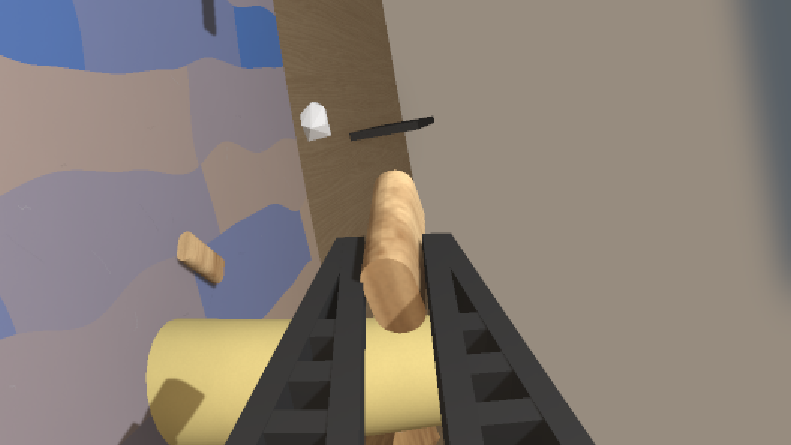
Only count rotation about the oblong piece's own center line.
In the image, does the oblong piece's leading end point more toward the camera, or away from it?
away
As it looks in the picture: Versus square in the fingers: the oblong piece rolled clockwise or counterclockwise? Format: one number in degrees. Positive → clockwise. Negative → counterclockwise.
-16
